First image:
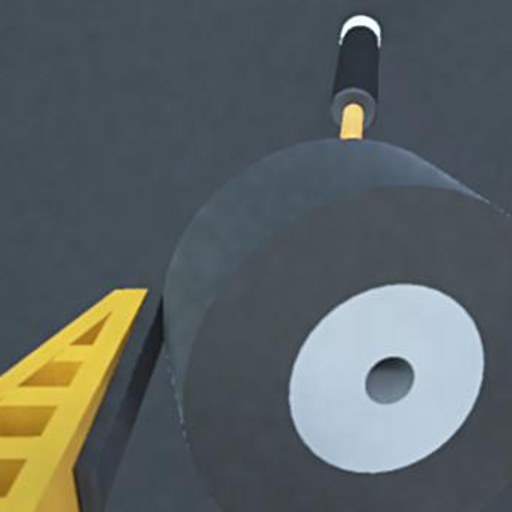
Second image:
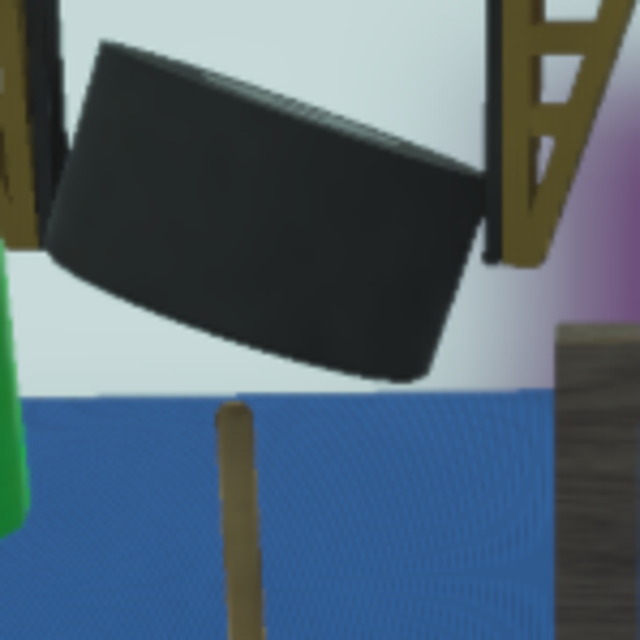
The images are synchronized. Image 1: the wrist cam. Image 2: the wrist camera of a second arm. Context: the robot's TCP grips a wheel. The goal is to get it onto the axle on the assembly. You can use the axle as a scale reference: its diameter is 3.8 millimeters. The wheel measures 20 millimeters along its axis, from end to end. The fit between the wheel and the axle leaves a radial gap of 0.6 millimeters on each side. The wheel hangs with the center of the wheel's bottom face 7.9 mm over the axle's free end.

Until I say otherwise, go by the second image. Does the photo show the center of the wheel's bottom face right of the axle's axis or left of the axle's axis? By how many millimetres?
right, 1 mm

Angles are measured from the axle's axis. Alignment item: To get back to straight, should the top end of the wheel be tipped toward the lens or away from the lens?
The top end should be tipped 2° toward the lens.

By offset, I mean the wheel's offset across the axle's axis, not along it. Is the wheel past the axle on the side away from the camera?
Yes
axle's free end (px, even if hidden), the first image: (336, 285)
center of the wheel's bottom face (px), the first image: (331, 298)
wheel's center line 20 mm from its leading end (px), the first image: (389, 379)
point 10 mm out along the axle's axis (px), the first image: (331, 329)
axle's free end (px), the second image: (233, 403)
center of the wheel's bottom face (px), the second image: (236, 315)
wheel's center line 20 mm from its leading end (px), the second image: (300, 111)
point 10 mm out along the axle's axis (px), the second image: (227, 299)
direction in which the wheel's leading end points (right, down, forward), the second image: [-0.32, 0.89, 0.33]
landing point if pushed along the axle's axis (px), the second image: (241, 396)
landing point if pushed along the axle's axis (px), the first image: (335, 265)
